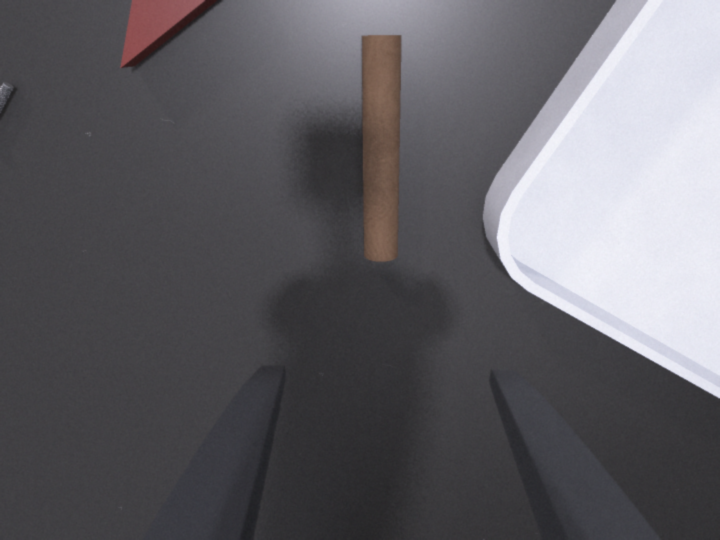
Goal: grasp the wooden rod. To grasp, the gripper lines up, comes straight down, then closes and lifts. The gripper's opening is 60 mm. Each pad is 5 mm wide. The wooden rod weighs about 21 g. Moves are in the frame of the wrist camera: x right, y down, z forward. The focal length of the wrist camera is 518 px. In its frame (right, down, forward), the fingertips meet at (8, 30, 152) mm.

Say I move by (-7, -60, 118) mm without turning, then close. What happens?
The fingers miss it, and close on air.

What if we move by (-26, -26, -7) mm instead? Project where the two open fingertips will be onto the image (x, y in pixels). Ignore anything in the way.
(187, 284) and (401, 288)

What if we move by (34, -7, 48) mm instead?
(390, 329) and (545, 332)
